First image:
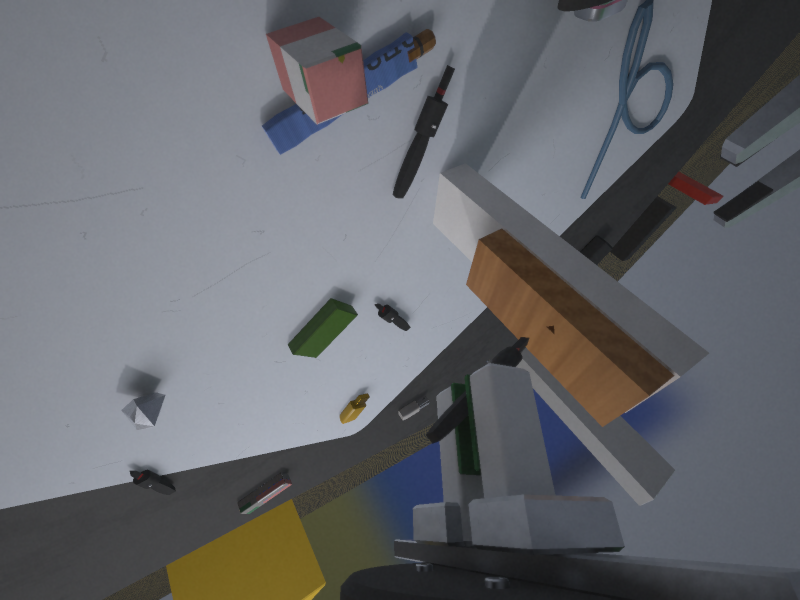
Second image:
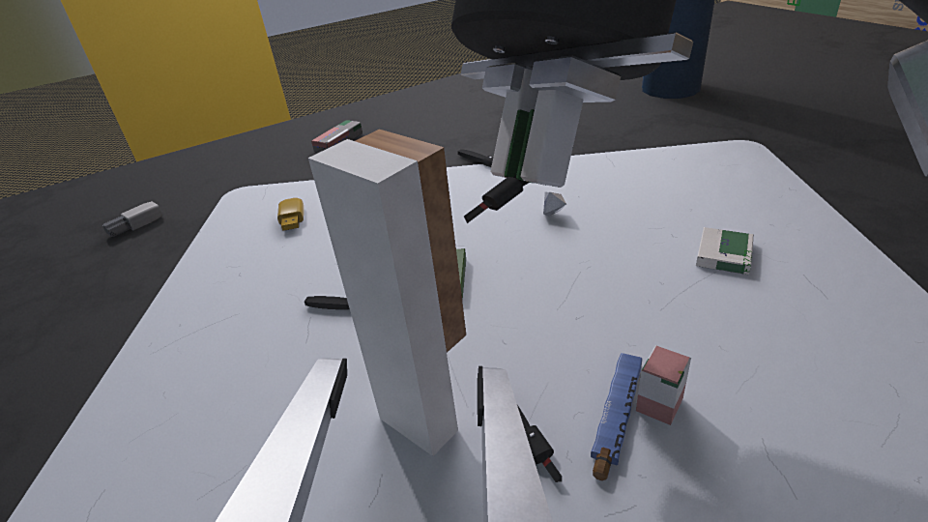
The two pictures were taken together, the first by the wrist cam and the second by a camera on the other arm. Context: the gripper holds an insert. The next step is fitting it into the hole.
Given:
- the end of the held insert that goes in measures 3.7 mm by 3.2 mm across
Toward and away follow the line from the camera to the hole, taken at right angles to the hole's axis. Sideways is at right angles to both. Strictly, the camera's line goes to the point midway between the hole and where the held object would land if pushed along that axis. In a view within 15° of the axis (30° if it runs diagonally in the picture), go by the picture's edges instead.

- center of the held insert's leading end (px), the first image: (526, 339)
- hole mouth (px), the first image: (551, 329)
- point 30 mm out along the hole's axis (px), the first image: (495, 364)
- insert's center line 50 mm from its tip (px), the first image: (449, 420)
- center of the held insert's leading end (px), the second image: (466, 220)
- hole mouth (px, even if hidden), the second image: (435, 233)
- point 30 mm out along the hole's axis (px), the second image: (484, 199)
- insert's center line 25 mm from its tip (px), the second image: (512, 186)
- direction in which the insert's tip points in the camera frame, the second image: [-0.75, 0.58, -0.31]
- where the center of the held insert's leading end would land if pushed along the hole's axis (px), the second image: (442, 237)
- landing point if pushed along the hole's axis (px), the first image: (552, 323)

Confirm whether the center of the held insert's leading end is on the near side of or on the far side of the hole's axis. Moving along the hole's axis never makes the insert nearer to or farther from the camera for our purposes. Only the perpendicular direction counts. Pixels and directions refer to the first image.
near side

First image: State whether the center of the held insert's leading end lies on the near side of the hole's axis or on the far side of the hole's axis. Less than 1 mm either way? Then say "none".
near side

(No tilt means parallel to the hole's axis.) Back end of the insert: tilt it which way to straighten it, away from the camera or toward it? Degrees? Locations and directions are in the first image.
Away from the camera, 15°

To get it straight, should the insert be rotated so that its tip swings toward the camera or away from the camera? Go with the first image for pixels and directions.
Toward the camera

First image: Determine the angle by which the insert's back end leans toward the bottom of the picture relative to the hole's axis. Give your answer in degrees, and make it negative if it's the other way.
10

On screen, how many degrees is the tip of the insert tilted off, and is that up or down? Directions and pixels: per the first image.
10°, up

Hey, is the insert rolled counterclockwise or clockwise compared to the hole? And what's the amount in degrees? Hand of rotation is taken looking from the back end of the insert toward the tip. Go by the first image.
Hard to tell from this view: probably between 30 deg clockwise and 6 deg counterclockwise. A closer look or another angle would help.
